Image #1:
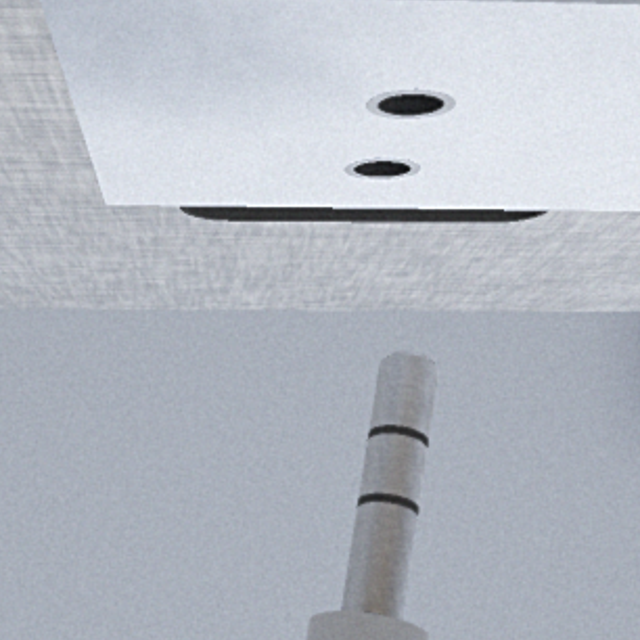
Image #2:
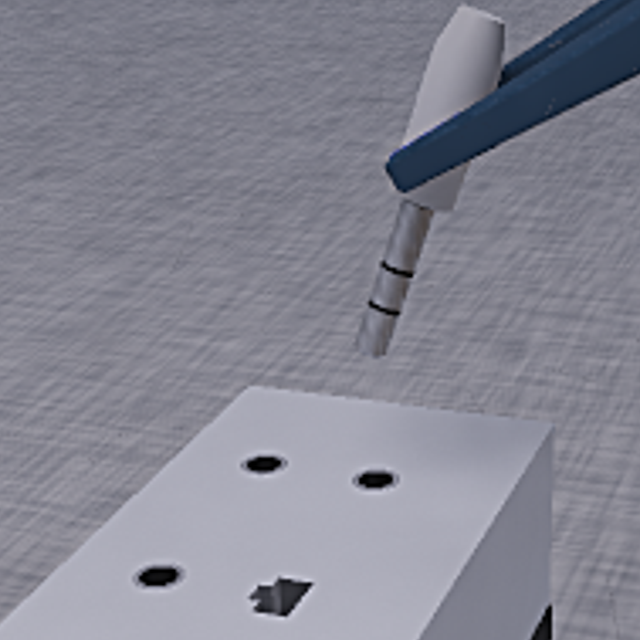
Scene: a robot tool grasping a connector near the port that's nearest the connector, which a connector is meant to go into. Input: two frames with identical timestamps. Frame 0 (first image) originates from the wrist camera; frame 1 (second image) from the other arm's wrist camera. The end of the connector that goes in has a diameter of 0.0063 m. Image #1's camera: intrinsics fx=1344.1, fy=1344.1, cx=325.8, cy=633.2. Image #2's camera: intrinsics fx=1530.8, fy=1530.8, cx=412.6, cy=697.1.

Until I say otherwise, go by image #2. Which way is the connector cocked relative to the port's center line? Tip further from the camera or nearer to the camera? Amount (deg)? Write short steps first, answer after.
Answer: If it were straight, the connector would be seen about 68° from end-on
It's seen about 72° from end-on
Its tail end leans 72 - 68 = 4° further from the camera, so its tip points nearer to the camera
=> 4 degrees nearer
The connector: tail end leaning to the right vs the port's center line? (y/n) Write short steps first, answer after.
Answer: Tip at (368, 353)
50 mm back along its center line: (459, 85)
If it were straight, that would be at (356, 73)
The difference has a component of 103.2 px to the right
At about 5.87 px/mm, that's 103.2 / 5.87 = 17.6 mm
Its tail end leans asin(17.6 / 50) = 21° that way, so its tip points to the left
=> Yes
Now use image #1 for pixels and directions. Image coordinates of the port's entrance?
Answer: (410, 104)
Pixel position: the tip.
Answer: (410, 360)
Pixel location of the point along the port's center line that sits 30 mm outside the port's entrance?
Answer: (411, 394)
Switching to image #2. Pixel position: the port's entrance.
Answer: (375, 479)
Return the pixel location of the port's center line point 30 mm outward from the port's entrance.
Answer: (369, 335)
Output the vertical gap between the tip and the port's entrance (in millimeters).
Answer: 26.4
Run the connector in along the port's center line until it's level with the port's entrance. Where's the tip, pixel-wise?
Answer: (374, 479)
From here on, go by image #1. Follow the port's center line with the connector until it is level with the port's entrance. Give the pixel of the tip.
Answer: (409, 105)
